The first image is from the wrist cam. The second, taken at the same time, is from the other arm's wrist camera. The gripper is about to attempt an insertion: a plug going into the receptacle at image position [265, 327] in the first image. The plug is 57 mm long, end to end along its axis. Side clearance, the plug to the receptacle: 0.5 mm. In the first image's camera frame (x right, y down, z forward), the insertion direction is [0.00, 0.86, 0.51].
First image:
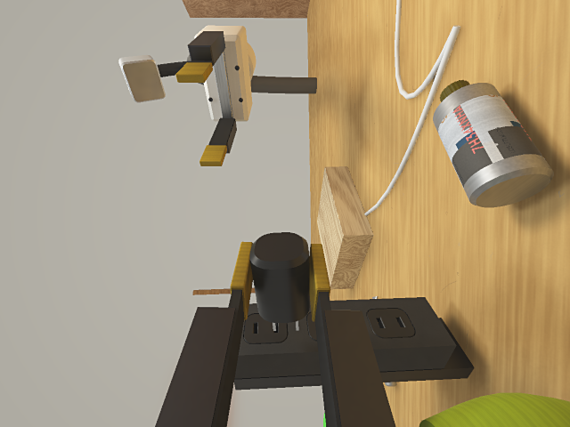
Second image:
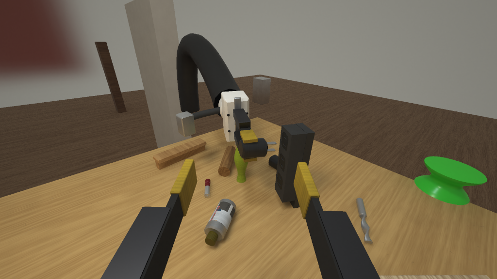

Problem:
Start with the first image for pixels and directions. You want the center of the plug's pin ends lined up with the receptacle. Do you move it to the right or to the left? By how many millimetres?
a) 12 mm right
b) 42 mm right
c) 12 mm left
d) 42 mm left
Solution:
c

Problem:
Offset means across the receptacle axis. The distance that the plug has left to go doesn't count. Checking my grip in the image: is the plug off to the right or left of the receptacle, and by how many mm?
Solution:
Right, 12 mm

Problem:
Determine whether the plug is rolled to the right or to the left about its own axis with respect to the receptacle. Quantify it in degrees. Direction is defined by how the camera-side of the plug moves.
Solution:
3 degrees left

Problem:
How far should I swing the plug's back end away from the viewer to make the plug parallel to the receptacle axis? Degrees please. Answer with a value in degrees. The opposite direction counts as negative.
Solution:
-2

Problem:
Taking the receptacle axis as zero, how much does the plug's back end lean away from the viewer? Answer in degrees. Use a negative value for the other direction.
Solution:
2

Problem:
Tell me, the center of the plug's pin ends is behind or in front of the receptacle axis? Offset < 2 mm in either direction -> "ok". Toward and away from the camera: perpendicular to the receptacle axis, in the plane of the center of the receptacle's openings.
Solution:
in front

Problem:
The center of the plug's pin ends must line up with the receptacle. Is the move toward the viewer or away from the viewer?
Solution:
away

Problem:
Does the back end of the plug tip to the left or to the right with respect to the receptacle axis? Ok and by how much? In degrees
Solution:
3 degrees left

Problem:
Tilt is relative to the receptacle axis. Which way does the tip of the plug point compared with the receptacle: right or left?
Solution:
Right
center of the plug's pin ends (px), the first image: (286, 326)
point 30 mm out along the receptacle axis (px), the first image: (263, 293)
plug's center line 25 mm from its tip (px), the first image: (283, 294)
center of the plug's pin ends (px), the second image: (275, 146)
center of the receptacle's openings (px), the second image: (284, 141)
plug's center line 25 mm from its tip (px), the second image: (260, 147)
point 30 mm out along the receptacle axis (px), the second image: (266, 143)
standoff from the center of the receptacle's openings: 11 mm
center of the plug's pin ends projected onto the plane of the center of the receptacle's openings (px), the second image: (281, 145)
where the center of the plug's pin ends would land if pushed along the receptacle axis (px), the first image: (286, 338)

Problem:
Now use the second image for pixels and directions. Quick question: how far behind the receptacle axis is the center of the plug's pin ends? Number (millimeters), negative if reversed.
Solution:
13

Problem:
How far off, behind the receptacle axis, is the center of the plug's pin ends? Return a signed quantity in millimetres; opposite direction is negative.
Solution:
13
